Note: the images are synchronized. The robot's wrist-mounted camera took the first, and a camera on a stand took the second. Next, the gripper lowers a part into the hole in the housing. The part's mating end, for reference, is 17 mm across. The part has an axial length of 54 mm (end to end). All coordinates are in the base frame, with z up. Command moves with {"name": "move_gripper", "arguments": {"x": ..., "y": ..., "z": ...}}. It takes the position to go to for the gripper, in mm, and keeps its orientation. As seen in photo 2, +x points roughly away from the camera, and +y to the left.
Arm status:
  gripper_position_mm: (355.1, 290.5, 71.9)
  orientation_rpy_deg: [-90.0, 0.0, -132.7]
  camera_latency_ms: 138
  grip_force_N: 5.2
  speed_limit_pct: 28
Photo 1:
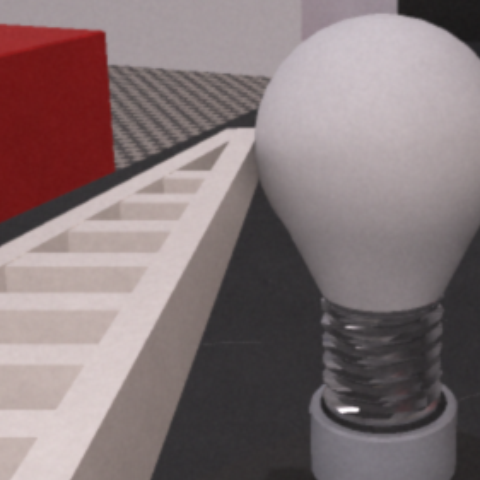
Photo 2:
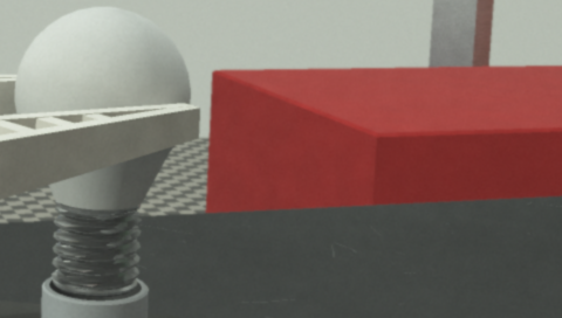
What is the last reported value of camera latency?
138 ms

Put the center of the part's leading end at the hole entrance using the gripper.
{"name": "move_gripper", "arguments": {"x": 354.9, "y": 290.4, "z": 71.7}}

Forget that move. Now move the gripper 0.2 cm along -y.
{"name": "move_gripper", "arguments": {"x": 355.1, "y": 288.5, "z": 71.9}}
